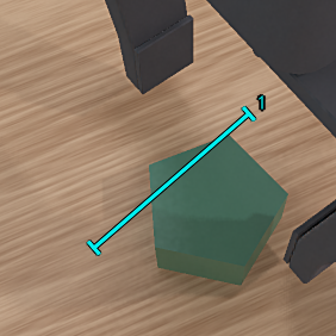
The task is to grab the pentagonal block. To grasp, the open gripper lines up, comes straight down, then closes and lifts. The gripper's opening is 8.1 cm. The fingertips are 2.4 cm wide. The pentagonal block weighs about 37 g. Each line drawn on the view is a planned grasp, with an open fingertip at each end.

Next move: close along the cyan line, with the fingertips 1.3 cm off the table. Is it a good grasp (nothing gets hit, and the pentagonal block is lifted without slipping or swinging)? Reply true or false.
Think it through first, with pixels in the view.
Open fingertips: (93, 247) and (248, 113)
Way in: clear.
The fingers overlap it by 0.9 cm from their tips.
Width at the pads: 4.4 cm
Once gripped, the pads press on it about 20° from head-on.
Weight: about 37 g
Center of mass: (212, 212), 1.7 cm horizontally from the middle of where it's gripped
The pads can hold that.
Answer: true
